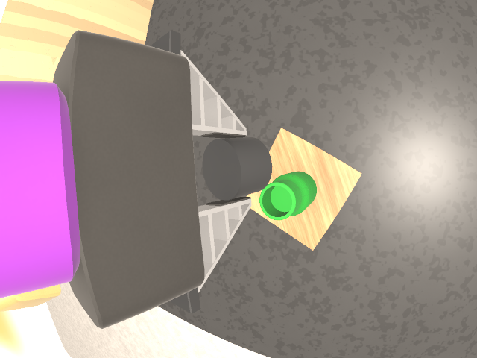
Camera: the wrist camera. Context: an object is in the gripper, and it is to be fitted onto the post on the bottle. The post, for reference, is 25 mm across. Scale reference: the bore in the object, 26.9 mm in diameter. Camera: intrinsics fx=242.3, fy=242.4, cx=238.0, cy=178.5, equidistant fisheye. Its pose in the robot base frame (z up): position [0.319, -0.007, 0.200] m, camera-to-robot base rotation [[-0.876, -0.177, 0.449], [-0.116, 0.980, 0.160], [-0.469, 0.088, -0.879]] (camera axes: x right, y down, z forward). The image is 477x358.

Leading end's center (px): (251, 164)
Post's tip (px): (276, 201)
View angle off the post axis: 22°
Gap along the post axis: 21.0 mm
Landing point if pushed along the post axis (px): (264, 163)
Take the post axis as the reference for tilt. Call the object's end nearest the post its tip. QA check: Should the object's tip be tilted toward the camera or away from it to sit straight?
The tip should be tilted 20° away from the camera.
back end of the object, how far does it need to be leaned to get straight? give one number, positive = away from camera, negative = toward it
-20°
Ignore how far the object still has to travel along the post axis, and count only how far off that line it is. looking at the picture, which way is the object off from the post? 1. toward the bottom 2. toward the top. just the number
2
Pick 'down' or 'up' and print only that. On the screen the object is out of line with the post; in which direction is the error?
up
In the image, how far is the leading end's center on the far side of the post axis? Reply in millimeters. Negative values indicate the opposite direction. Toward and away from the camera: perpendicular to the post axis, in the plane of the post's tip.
0.6
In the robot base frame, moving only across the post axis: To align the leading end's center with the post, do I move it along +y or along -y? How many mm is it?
+y, 22.9 mm
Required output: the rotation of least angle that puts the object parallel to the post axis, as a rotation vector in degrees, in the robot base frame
[8, -19, 0]
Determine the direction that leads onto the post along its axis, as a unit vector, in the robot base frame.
[0.00, 0.00, -1.00]
